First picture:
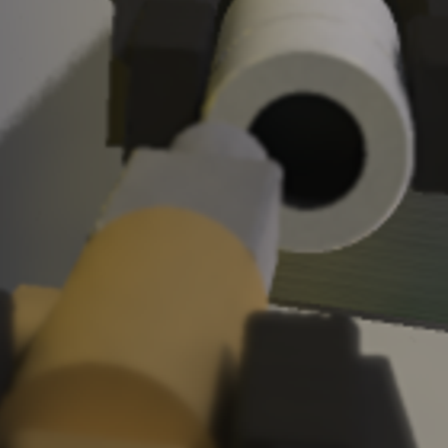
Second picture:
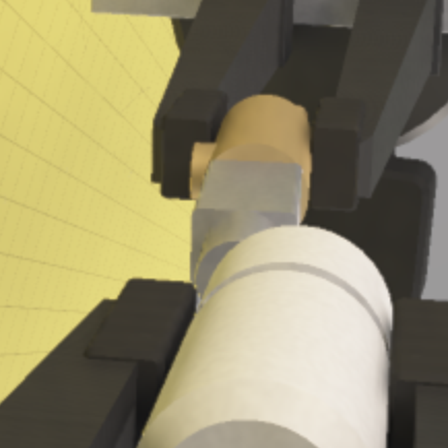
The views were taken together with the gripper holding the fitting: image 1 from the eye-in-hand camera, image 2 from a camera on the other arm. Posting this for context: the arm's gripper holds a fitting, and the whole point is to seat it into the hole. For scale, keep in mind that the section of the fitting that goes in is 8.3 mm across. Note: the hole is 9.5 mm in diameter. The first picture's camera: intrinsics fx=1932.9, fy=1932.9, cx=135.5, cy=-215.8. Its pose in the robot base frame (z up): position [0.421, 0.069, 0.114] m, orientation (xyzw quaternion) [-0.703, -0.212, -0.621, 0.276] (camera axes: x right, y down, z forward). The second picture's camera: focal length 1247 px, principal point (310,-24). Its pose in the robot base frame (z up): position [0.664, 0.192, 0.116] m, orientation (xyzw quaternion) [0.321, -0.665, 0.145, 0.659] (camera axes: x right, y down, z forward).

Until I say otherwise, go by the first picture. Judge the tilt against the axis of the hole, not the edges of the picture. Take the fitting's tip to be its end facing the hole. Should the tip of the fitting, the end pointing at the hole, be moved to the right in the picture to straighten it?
No
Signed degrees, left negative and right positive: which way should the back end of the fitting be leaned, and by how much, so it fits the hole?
+4°
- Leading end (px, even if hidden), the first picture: (217,173)
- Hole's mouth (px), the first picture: (305,151)
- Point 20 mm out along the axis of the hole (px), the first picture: (301,243)
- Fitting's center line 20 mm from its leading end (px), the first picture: (179,272)
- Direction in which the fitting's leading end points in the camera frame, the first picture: [0.16, -0.13, 0.98]
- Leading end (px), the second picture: (237,280)
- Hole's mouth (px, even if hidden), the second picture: (298,314)
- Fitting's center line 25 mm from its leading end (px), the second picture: (254,196)
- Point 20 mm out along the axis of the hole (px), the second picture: (316,237)
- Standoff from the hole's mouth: 6.9 mm
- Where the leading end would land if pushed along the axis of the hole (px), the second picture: (226,309)
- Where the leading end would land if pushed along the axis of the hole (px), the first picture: (222,145)
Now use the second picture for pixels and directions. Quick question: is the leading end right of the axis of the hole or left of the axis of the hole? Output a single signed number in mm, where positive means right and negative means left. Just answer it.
-6.4
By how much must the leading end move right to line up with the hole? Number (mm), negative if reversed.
6.4
